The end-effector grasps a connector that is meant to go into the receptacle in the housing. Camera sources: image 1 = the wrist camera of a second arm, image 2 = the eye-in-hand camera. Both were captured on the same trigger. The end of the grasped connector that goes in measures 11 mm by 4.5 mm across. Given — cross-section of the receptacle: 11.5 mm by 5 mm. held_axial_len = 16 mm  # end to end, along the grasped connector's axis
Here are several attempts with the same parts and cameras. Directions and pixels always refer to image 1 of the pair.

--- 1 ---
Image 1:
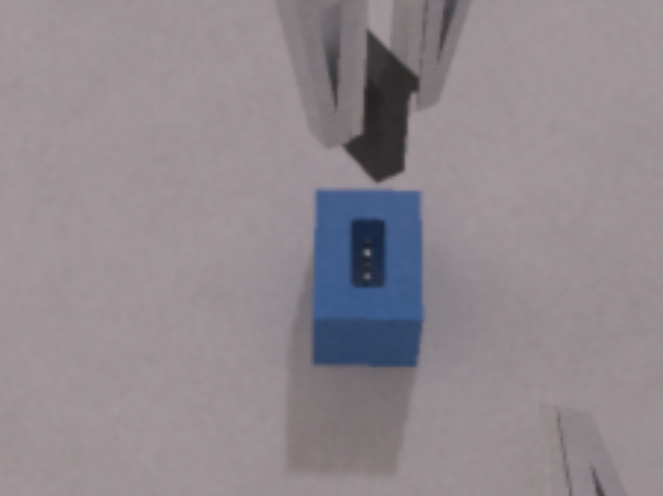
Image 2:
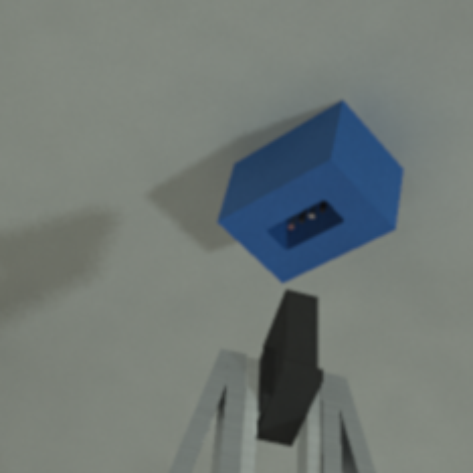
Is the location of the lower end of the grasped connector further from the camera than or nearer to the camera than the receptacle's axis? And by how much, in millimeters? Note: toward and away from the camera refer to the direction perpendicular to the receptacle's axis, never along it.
2 mm further
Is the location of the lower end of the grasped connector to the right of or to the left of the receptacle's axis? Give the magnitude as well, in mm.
1 mm left
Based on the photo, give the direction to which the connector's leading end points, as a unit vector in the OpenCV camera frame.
[0.01, 0.64, 0.77]

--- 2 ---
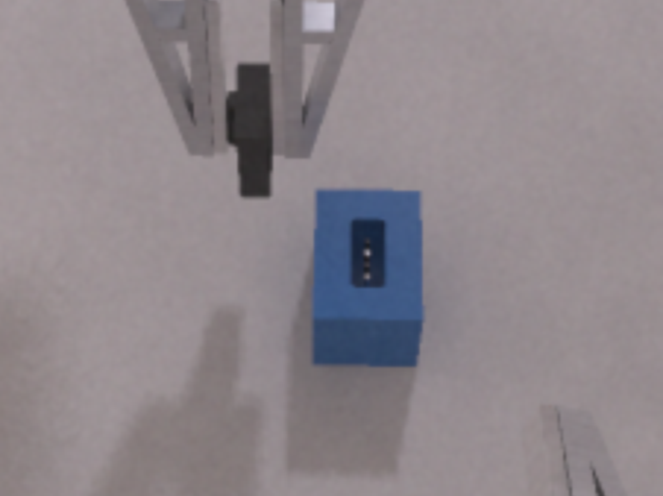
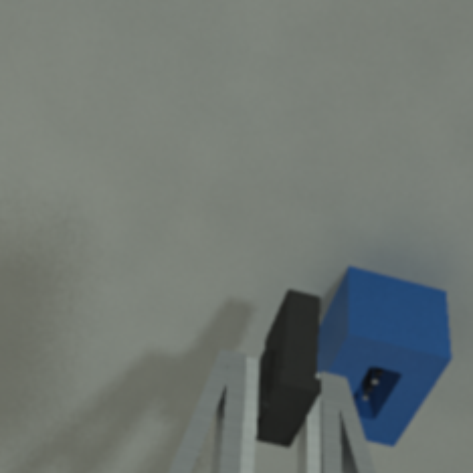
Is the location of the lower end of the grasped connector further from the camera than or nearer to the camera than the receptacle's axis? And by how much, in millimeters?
13 mm further
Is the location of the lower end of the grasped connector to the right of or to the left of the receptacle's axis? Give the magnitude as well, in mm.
16 mm left
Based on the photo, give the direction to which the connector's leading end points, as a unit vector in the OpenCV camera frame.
[0.01, 0.45, 0.89]

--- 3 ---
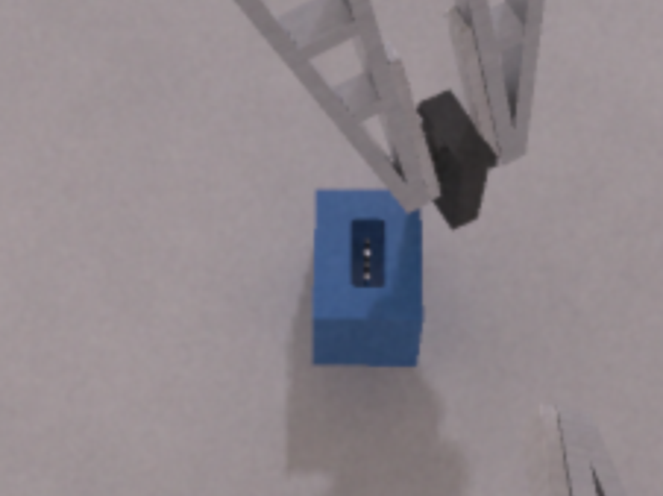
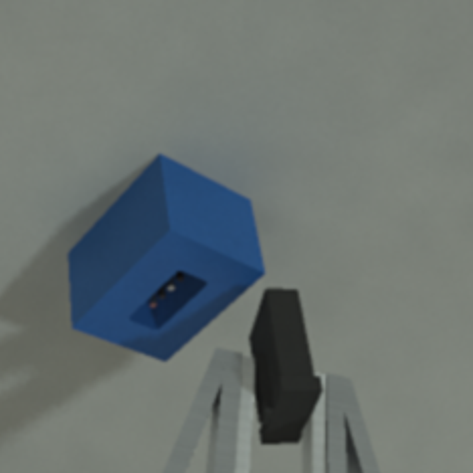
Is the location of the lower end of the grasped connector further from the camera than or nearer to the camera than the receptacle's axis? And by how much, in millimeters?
9 mm further
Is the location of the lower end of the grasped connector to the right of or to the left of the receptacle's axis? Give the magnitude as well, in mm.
10 mm right
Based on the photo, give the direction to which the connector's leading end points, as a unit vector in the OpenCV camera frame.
[0.00, 0.46, 0.89]

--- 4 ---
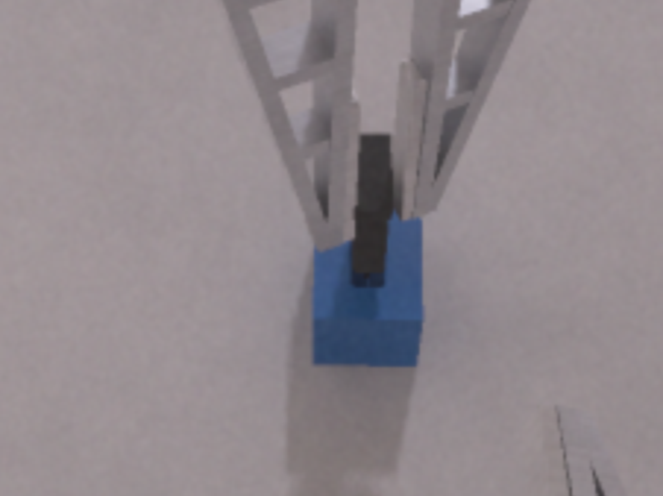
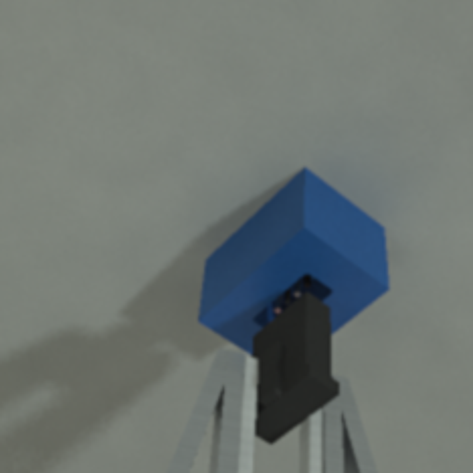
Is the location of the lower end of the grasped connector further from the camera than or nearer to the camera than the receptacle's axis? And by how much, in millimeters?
0 mm
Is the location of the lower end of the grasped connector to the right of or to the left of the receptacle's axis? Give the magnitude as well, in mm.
0 mm
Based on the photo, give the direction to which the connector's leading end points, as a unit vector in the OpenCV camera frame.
[0.01, 0.50, 0.87]

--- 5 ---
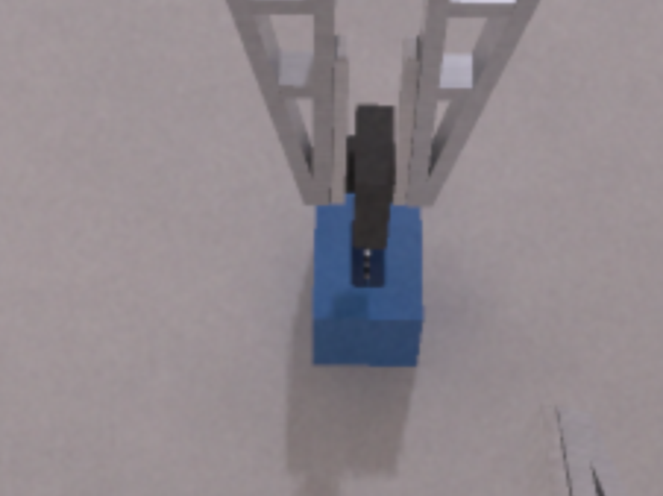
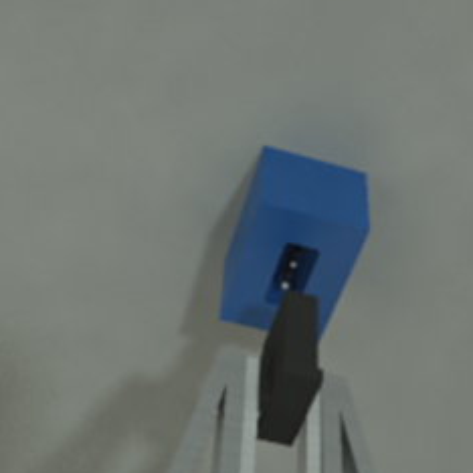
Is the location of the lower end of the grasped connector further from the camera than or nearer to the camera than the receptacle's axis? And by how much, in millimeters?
0 mm
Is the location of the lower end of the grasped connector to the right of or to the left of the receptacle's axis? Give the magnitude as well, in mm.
0 mm
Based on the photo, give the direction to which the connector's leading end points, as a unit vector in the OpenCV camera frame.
[0.01, 0.49, 0.87]
